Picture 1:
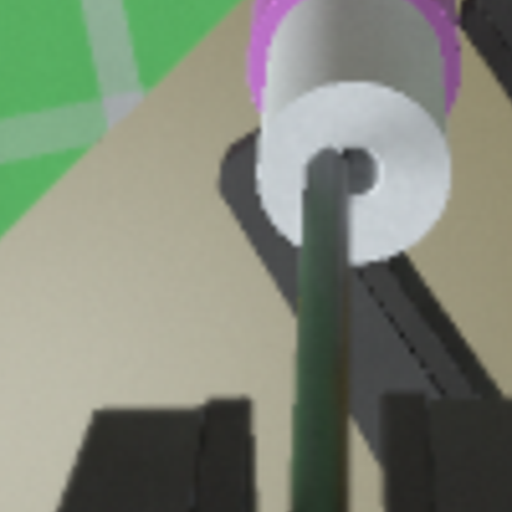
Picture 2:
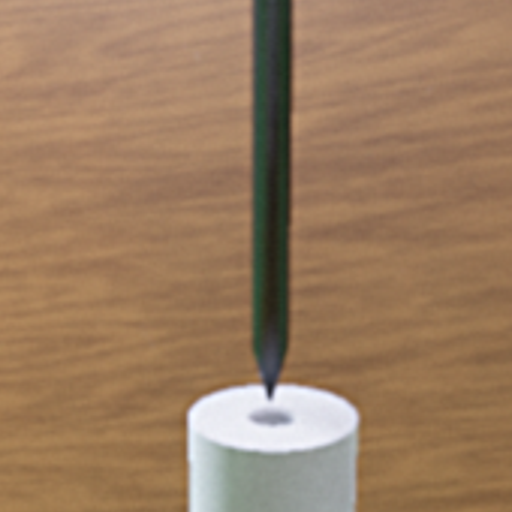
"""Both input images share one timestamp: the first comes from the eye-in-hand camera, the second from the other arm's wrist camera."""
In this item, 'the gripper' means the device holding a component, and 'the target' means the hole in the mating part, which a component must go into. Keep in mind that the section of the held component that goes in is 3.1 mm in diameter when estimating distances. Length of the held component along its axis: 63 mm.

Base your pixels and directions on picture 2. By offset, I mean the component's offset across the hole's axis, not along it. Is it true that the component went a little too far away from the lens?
Yes

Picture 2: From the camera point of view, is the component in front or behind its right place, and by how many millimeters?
Behind, 2.7 mm

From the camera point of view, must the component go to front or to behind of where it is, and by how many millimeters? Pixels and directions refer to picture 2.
To front, 2.7 mm
